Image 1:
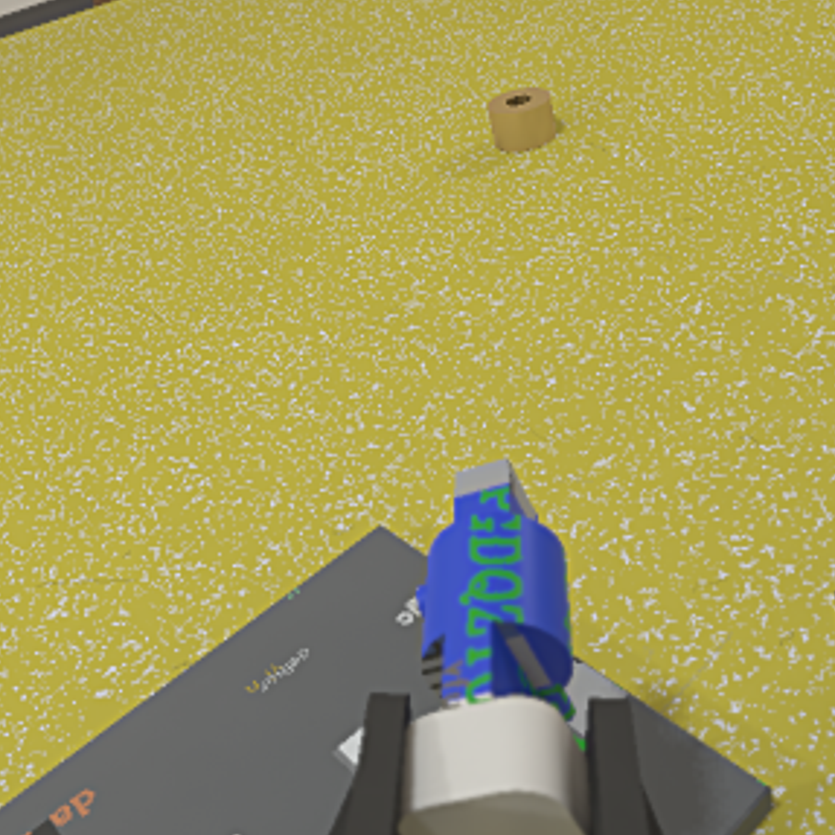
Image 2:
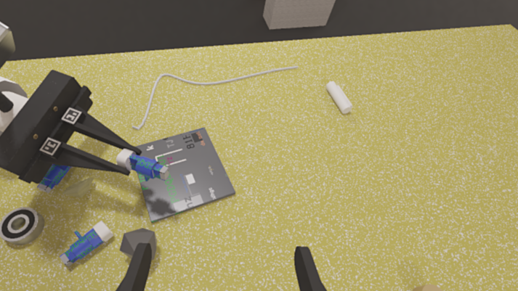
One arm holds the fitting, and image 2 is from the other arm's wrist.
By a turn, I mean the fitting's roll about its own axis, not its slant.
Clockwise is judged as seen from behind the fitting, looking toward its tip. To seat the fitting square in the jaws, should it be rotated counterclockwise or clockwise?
clockwise
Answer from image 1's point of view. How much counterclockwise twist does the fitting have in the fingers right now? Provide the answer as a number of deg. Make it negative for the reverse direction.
21.5
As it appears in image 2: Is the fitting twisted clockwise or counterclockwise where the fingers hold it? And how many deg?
clockwise, 21.5°
